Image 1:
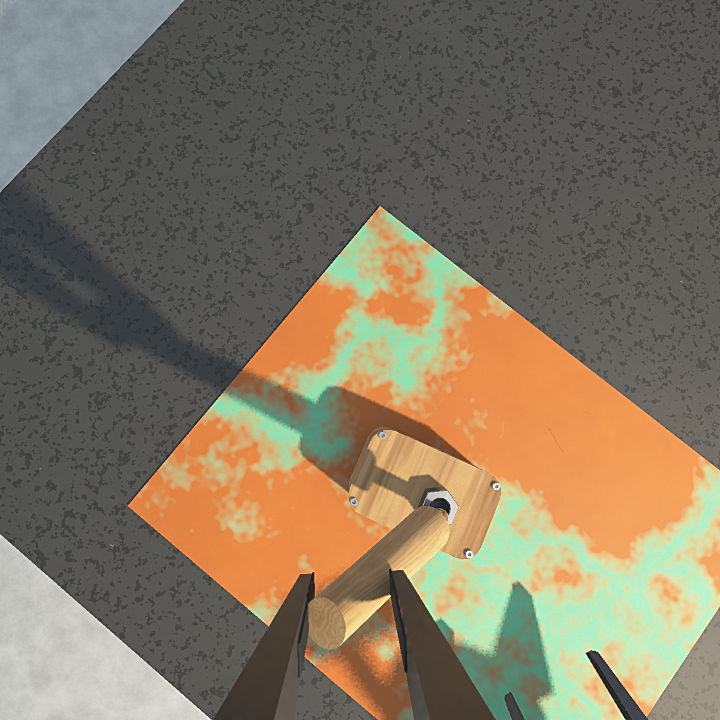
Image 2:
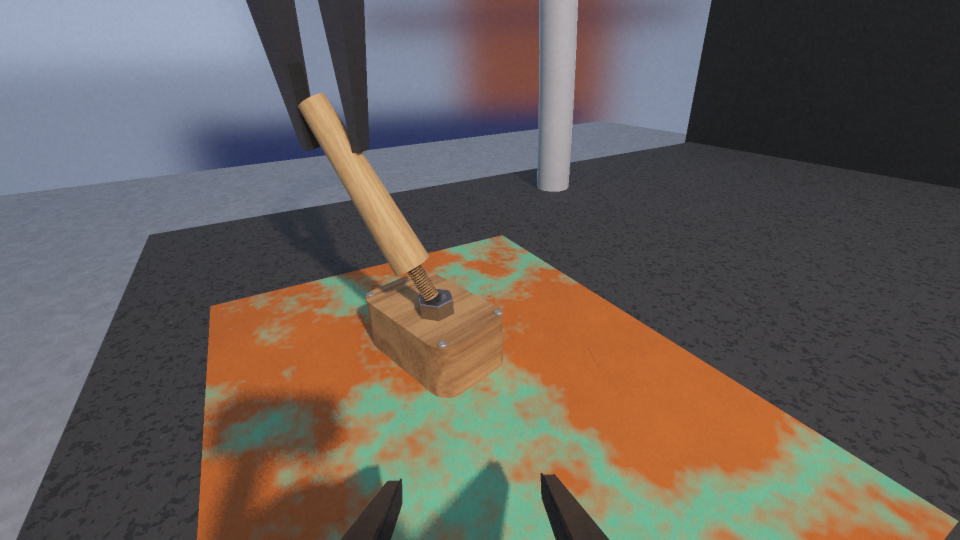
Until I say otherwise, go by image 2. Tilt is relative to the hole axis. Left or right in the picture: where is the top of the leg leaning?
Left
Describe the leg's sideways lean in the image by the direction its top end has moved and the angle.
Left, 25°
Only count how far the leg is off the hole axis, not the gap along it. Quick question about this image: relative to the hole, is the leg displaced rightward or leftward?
It's displaced leftward.
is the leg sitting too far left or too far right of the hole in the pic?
too far left
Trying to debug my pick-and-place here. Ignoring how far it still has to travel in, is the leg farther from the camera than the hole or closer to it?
Closer
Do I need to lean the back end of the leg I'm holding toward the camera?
Yes.
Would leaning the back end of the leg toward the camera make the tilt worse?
No
